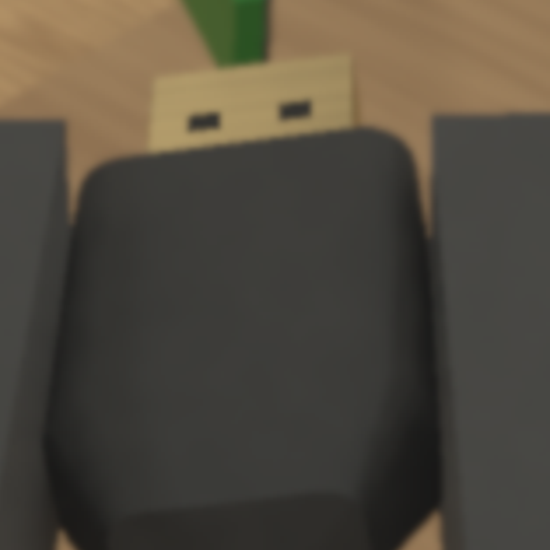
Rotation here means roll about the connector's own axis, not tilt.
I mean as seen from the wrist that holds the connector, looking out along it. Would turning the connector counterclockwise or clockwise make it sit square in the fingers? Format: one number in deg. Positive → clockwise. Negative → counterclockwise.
7.7
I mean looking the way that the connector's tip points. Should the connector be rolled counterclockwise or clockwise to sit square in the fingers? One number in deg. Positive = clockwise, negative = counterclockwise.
7.7
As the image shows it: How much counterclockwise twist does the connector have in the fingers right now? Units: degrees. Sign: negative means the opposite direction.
7.7
